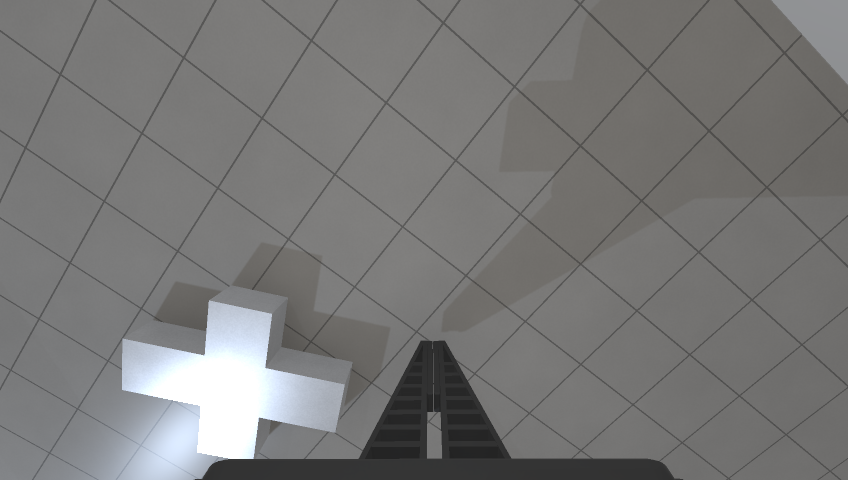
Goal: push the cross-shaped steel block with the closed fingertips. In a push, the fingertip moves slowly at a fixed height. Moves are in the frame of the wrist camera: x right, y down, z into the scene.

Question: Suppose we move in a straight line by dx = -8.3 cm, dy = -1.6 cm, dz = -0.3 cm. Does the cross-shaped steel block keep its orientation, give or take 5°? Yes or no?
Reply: No

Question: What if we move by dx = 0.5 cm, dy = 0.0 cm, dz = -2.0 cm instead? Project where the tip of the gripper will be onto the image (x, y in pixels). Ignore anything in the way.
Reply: [446, 365]

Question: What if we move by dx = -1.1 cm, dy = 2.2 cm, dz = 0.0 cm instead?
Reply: [409, 396]
